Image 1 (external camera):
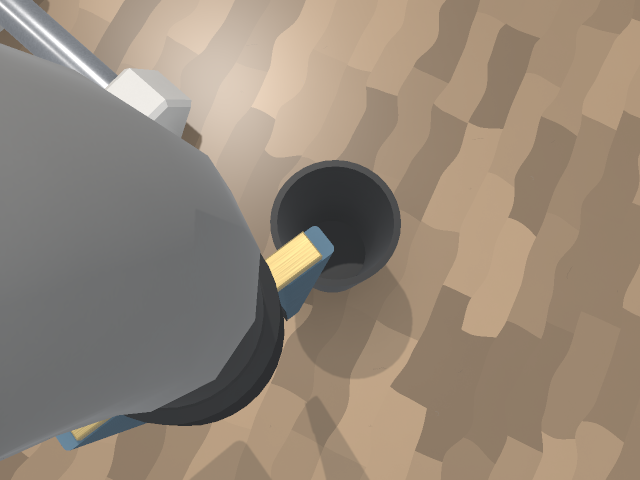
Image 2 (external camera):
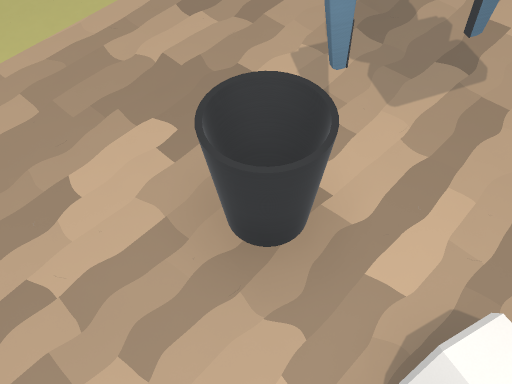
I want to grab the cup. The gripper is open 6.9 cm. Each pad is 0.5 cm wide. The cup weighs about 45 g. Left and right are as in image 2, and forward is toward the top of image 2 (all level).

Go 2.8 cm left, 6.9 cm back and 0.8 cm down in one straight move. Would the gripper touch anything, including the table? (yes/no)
yes
